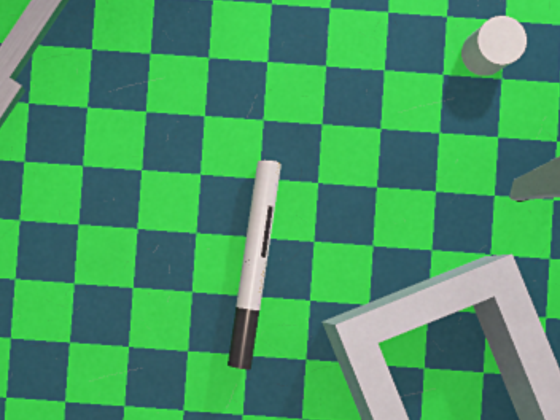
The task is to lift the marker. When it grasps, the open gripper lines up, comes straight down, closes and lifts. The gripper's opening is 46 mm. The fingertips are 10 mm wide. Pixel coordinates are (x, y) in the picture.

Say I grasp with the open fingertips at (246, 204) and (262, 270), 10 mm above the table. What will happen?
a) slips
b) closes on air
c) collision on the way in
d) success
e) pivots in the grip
c
